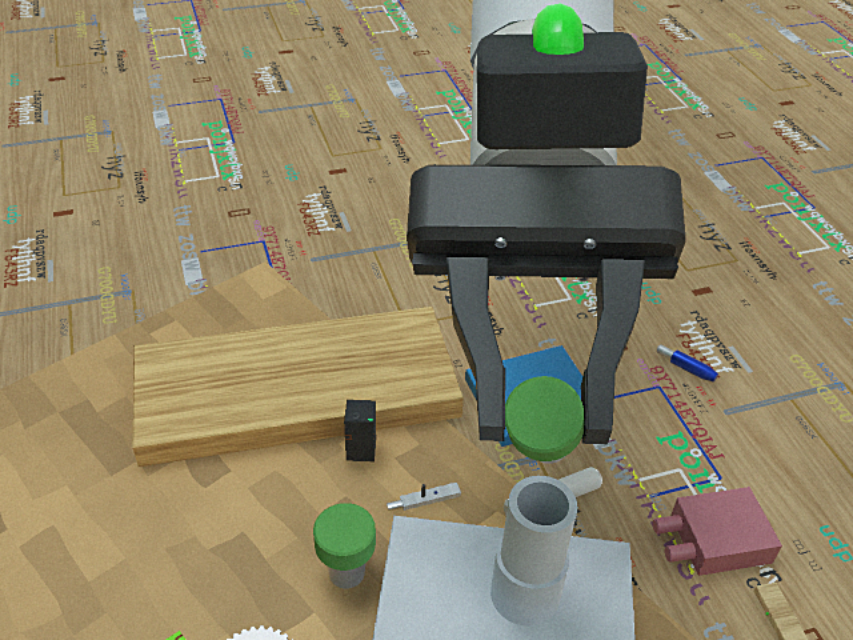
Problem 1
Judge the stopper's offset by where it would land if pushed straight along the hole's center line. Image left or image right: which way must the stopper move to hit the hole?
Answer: Image right
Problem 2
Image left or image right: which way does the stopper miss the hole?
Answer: Image left
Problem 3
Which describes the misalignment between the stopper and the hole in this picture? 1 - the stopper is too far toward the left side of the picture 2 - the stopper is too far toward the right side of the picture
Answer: 1
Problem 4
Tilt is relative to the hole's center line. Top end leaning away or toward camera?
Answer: toward
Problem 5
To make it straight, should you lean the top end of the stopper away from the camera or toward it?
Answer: away
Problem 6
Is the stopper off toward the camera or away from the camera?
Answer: away from the camera
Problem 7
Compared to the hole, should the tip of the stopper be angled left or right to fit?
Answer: Left.
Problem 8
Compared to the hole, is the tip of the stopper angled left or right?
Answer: Right.
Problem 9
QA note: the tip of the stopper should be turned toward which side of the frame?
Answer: Left
